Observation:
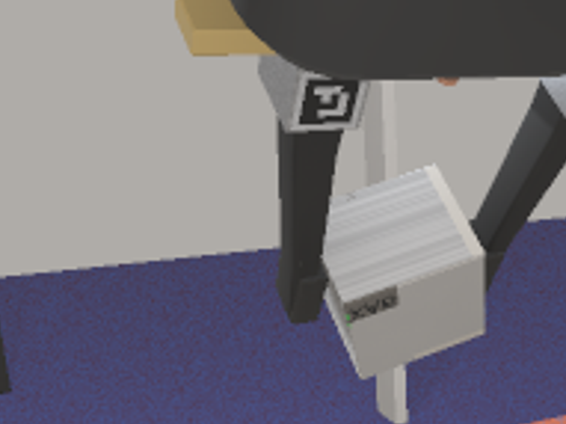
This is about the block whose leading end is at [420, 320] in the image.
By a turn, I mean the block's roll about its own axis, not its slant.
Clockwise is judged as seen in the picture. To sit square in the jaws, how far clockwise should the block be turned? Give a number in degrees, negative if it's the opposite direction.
+19
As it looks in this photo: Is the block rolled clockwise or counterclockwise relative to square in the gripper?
Counterclockwise
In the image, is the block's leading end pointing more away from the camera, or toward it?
Toward
